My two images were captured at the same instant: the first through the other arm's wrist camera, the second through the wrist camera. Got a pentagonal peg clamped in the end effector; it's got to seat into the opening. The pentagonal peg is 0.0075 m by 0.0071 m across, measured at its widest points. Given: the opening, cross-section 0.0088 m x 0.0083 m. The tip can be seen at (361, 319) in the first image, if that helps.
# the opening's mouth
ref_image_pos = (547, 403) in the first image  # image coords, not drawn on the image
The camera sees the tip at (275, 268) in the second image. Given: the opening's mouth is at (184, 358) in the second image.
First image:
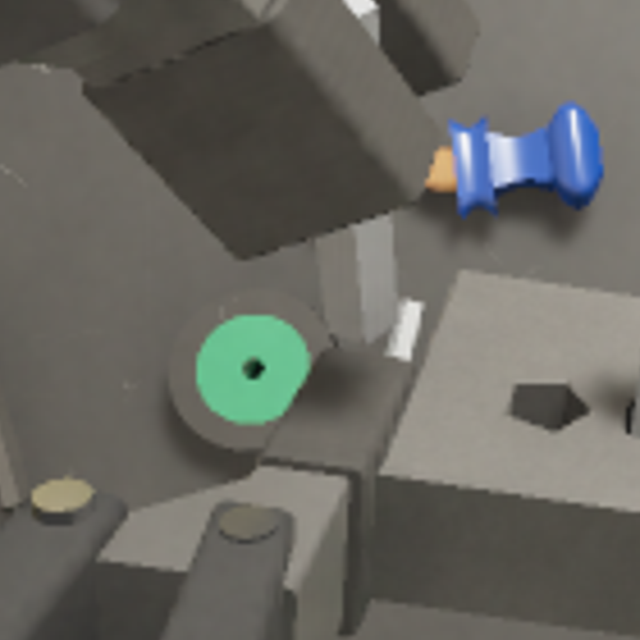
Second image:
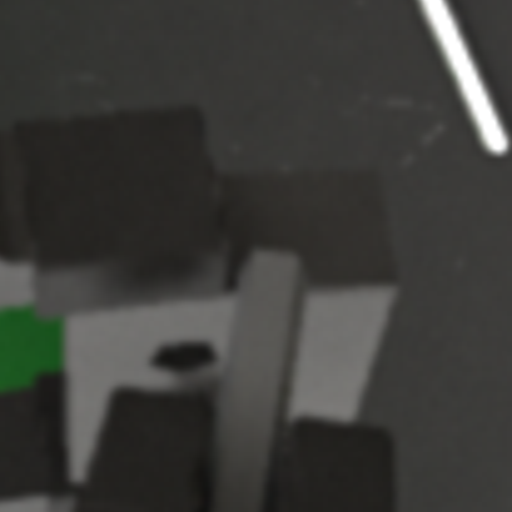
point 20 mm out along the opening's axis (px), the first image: (567, 236)
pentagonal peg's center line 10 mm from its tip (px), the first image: (355, 252)
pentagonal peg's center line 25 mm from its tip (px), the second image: (241, 479)
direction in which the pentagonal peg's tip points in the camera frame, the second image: [0.10, -0.81, 0.57]
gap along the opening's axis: 1.0 mm
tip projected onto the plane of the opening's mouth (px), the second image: (274, 261)
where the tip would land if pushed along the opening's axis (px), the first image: (361, 326)
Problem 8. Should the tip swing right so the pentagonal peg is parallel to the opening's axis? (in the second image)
no
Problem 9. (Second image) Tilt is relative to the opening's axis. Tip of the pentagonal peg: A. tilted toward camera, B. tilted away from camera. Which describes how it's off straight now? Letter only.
B
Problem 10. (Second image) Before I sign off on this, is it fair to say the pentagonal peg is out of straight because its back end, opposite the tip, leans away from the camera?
No
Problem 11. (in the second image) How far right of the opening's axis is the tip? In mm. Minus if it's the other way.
11.2
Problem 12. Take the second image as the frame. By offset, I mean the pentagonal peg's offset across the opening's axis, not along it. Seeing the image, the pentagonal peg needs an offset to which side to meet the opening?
The left
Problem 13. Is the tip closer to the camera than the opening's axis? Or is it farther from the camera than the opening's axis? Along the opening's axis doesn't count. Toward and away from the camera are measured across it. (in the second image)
closer
